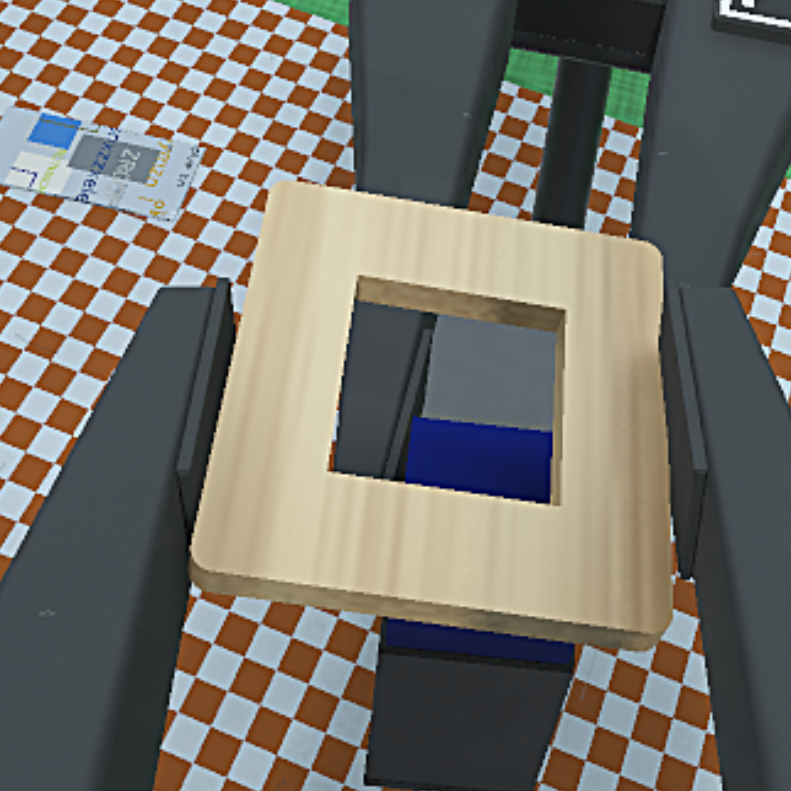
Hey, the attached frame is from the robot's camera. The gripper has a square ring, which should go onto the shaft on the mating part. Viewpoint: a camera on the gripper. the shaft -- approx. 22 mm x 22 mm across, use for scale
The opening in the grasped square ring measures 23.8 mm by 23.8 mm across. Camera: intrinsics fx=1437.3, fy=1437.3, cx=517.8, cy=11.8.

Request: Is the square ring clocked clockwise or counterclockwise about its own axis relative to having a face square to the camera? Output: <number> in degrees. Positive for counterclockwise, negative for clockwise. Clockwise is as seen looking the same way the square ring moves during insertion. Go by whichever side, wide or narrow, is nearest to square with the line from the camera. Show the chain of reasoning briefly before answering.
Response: Across its leading end, its midline runs from (230, 374) to (654, 441)
Square to the camera, that would run from (243, 335) to (651, 482)
So it's rolled about 12° counterclockwise
So: 12
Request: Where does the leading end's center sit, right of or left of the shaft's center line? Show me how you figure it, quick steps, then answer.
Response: Leading end at (446, 408), shaft at (495, 510)
Gap along the axis ≈ 20.1 mm
Pushed straight on, it lands at (433, 497)
Its miss has a component of 62.9 px left
Scale that way ≈ 8.48 px/mm
Offset = 62.9 / 8.48 = 7.4 mm
So: left
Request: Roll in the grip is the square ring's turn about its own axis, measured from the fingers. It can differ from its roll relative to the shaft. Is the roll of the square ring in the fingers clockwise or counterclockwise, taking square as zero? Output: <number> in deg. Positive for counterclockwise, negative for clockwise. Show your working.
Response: Across its leading end, its midline runs from (230, 374) to (654, 441)
Square in the fingers, that would run from (228, 387) to (654, 428)
So it's rolled about 4° clockwise
So: -4
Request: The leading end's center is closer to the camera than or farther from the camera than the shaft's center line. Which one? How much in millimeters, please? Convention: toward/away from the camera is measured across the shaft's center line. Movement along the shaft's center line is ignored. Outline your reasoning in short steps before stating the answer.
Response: Leading end at (446, 408), shaft at (495, 510)
Gap along the axis ≈ 20.1 mm
Pushed straight on, it lands at (433, 497)
Its miss has a component of 1.8 px farther from the camera
Scale that way ≈ 7.98 px/mm
Offset = 1.8 / 7.98 = 0.2 mm
So: farther, 0.2 mm
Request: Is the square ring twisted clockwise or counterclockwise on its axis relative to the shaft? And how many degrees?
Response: counterclockwise, 1°
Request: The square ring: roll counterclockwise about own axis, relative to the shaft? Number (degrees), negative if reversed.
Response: 1
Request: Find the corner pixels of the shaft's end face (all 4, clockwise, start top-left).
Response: (412, 416), (589, 435), (585, 612), (390, 592)
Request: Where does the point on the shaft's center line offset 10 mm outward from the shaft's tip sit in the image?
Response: (503, 468)
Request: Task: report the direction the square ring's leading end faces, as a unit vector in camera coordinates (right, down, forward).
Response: [-0.21, 0.70, 0.68]
